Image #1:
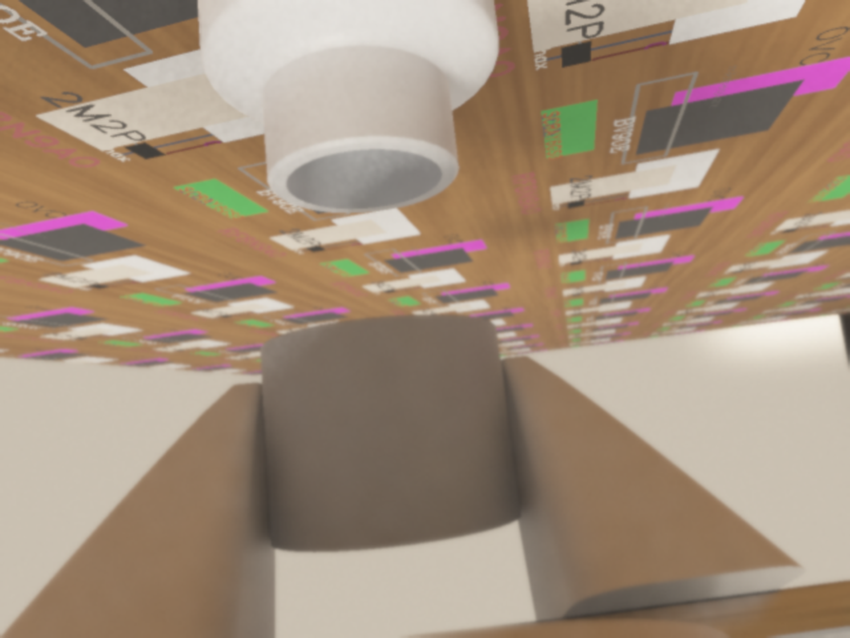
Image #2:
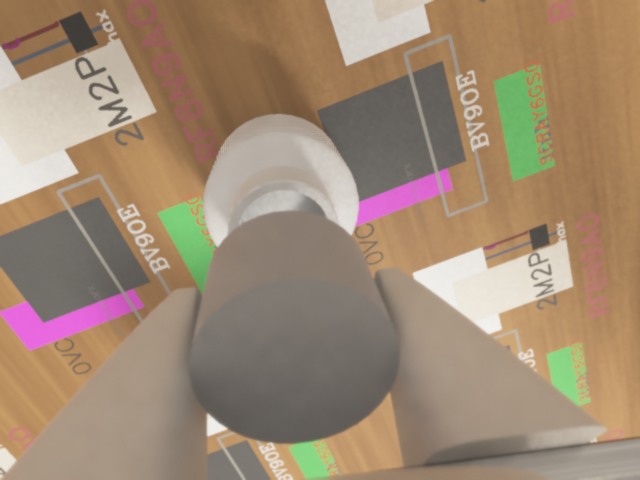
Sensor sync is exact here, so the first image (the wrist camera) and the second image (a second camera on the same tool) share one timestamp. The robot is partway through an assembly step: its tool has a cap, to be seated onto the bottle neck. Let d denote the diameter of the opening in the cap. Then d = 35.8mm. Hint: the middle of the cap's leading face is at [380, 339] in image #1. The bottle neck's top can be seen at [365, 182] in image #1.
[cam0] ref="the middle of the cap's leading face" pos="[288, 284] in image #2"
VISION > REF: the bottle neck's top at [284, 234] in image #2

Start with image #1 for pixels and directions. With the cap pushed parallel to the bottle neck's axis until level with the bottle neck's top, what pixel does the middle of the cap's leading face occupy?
[365, 179]

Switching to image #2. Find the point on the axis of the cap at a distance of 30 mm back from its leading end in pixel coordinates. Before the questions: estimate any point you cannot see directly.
[296, 364]

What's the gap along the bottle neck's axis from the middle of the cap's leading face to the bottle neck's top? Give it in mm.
29.4 mm

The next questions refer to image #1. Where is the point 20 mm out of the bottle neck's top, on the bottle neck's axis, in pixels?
[375, 289]

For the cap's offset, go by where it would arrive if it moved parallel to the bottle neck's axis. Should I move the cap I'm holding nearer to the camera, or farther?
I should move it farther.

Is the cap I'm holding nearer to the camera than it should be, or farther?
It's nearer than it should be.

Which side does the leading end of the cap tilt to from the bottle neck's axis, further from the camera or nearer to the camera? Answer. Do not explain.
further

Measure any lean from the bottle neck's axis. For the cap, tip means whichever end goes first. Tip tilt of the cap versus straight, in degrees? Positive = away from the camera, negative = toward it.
+2°

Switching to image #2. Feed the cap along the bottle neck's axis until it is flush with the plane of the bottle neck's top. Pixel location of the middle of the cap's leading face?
[284, 238]

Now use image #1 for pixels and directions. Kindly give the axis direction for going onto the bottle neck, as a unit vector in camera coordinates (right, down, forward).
[-0.10, -0.98, 0.15]

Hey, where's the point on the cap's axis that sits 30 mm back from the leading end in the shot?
[396, 518]

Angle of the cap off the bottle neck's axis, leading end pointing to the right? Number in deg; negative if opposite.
0

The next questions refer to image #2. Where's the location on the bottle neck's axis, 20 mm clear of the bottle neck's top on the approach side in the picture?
[287, 263]

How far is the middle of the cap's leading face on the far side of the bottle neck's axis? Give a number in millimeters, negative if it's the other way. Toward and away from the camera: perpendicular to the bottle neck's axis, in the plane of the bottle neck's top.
1.3

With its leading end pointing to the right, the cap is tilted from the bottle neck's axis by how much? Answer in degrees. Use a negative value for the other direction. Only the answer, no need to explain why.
0
